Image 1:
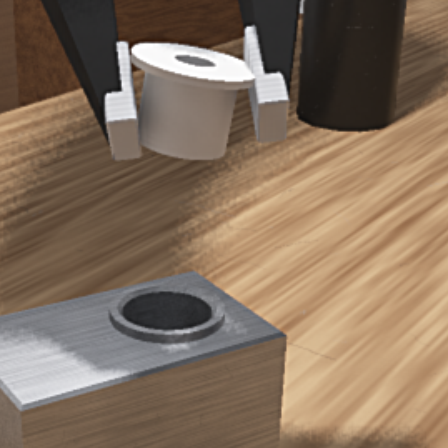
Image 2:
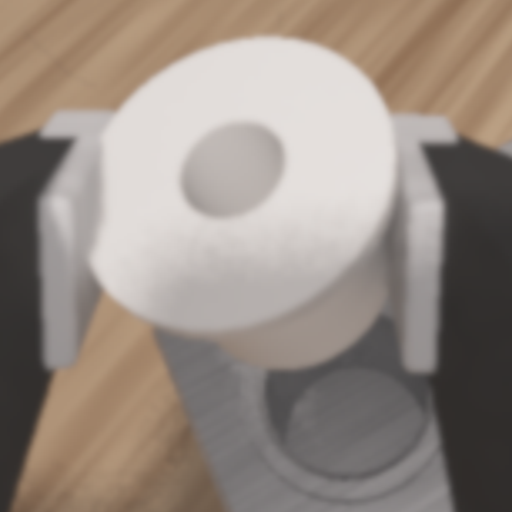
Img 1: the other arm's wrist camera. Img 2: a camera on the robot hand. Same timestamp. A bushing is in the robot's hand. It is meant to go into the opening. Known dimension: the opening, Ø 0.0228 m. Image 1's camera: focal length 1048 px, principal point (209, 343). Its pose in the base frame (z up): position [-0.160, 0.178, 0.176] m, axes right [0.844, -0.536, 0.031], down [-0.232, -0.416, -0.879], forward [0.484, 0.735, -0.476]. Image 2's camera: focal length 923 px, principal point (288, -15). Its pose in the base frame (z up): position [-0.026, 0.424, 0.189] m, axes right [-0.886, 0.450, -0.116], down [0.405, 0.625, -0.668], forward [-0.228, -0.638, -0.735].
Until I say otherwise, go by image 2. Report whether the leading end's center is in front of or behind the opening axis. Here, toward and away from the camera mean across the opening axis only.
In front

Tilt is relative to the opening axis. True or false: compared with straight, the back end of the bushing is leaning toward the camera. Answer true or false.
false

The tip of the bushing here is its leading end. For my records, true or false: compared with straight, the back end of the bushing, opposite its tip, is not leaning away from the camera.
False

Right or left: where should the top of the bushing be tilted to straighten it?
right
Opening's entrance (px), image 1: (167, 307)
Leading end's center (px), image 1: (180, 143)
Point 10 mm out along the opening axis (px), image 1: (167, 271)
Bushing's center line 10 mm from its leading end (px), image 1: (187, 102)
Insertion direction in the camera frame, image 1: [-0.03, 0.88, 0.48]
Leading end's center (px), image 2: (291, 263)
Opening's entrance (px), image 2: (345, 381)
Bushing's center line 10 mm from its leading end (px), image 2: (263, 218)
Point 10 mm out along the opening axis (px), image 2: (339, 355)
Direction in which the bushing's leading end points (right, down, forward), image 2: [0.27, 0.65, 0.71]
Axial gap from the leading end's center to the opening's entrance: 41.7 mm
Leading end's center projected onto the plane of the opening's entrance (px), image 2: (326, 398)
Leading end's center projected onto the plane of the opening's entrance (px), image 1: (177, 303)
